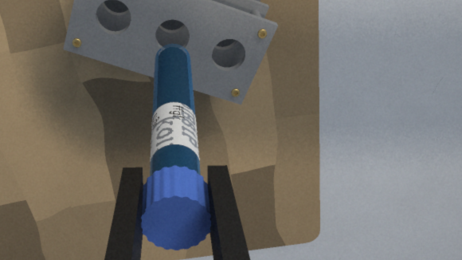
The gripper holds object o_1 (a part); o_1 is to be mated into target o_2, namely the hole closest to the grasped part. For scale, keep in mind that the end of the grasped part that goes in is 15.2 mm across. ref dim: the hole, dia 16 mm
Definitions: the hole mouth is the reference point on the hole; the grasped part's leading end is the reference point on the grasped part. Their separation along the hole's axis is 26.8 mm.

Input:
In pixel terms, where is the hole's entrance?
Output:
(172, 36)

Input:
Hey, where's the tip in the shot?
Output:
(172, 60)

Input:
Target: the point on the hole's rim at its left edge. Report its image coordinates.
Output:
(155, 37)

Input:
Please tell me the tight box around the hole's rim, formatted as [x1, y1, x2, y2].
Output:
[155, 19, 189, 53]

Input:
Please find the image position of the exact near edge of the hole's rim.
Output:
(172, 19)

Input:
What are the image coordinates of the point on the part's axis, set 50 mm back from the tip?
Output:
(173, 117)

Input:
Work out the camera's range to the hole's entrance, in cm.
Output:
25.5 cm

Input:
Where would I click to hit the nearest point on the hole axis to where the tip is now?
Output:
(172, 60)

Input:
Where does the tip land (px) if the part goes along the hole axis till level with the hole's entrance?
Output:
(172, 36)
